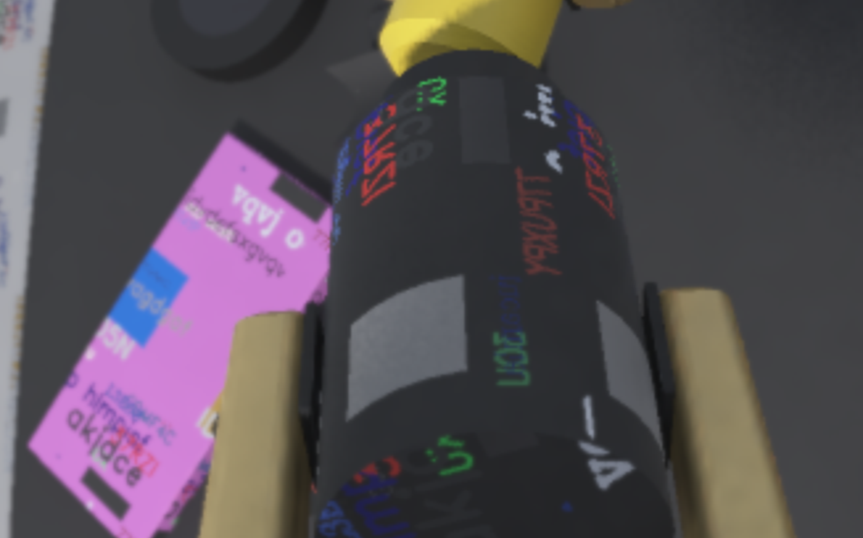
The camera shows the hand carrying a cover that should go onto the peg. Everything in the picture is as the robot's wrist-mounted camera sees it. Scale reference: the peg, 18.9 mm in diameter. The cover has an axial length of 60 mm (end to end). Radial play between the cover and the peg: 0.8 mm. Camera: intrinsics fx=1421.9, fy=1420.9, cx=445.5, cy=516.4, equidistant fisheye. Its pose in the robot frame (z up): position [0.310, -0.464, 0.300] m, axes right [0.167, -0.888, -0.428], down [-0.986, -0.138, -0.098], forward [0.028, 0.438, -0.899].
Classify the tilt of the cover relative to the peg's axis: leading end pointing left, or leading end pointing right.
Left
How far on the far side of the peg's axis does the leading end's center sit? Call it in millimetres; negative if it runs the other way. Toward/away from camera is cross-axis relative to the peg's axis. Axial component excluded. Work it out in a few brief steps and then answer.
Leading end at [472, 131], peg at [450, 76]
Gap along the axis ≈ 6.9 mm
Pushed straight on, it lands at [490, 80]
Its miss has a component of 10.0 px towards the camera
Scale that way ≈ 3.78 px/mm
Offset = 10.0 / 3.78 = 2.6 mm
Final answer: -2.6
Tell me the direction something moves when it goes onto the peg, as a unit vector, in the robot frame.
[0.98, -0.08, -0.19]
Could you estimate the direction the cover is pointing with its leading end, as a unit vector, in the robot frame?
[0.78, 0.40, -0.48]
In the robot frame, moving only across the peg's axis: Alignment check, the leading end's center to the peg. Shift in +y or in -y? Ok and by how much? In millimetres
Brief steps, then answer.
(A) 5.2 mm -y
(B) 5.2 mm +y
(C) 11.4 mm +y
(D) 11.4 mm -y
Move right ≈ -4.5 mm, along [-0.17, -0.84, -0.51]
Move away from the camera ≈ 2.6 mm, along [-0.12, 0.53, -0.84]
y: -4.5 × -0.84 + 2.6 × 0.53 = 5.2 mm
Final answer: B
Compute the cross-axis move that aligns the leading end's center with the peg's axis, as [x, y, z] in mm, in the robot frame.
[0.4, 5.2, 0.1]
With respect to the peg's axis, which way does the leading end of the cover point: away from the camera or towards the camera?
Away
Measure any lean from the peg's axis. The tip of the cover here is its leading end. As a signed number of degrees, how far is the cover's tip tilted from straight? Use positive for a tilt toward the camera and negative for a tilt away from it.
-32°
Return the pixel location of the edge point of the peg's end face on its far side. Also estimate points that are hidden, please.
[441, 102]
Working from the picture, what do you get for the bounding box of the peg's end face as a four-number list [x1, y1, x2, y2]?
[390, 42, 510, 109]
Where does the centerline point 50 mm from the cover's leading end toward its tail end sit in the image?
[490, 461]
